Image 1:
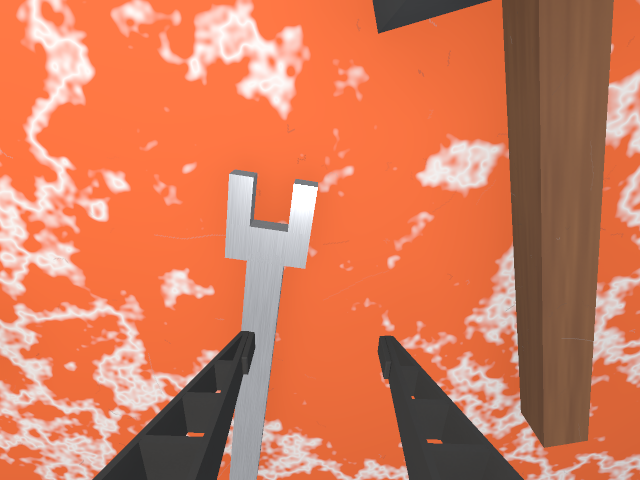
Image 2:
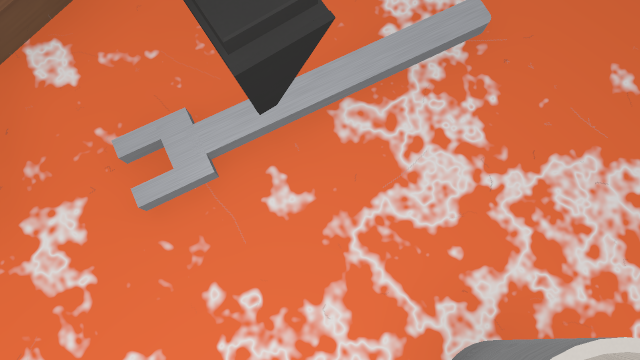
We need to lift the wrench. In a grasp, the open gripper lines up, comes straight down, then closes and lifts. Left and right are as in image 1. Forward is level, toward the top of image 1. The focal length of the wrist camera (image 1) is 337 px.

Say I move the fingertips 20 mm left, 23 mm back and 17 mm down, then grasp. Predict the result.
It's held firmly, and lifts cleanly.
